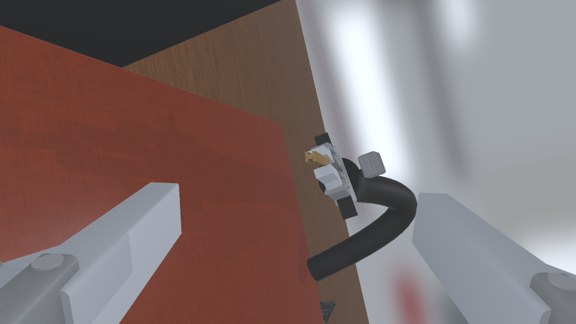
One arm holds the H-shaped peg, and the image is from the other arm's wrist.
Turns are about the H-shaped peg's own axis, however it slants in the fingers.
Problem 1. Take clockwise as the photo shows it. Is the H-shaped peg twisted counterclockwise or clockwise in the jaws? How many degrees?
clockwise, 15.5°

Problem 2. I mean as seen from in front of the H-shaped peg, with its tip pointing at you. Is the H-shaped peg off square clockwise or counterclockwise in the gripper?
clockwise
